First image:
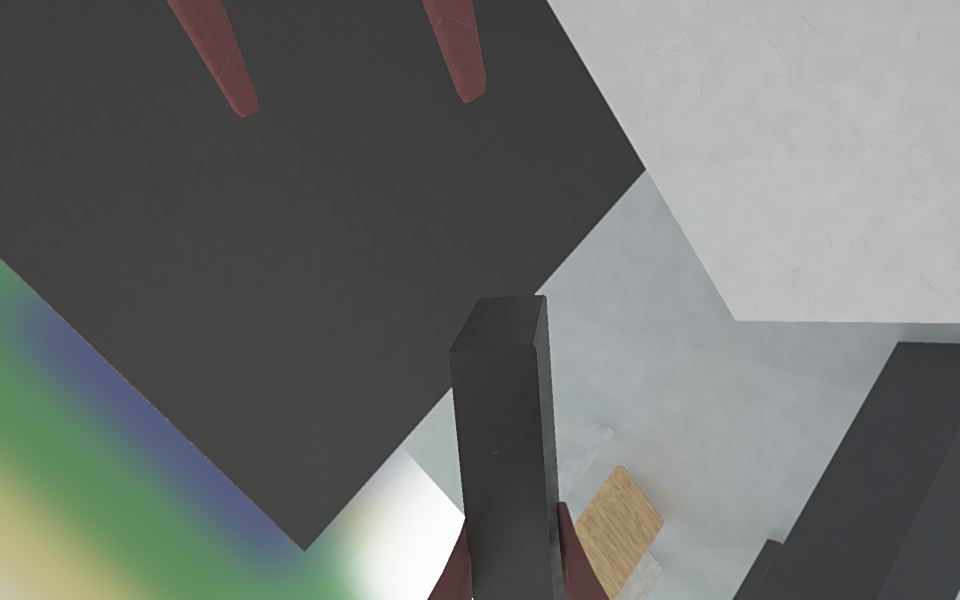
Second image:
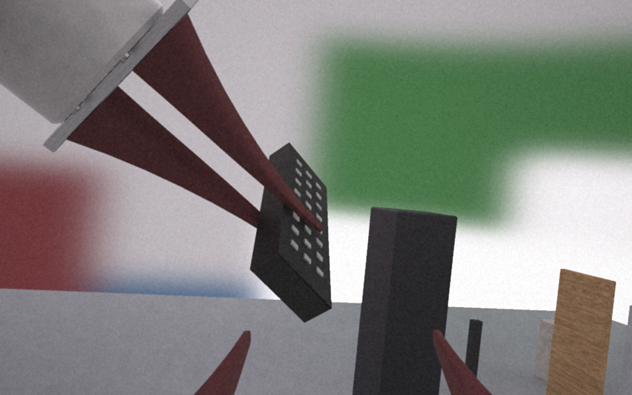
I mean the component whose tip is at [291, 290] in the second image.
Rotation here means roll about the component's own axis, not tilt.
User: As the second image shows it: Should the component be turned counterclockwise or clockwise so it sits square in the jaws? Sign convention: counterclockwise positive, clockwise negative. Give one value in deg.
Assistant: 5
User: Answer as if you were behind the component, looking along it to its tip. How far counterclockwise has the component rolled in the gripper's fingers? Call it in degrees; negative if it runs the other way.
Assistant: 5
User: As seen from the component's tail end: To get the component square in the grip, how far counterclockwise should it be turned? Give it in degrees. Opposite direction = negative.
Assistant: -5
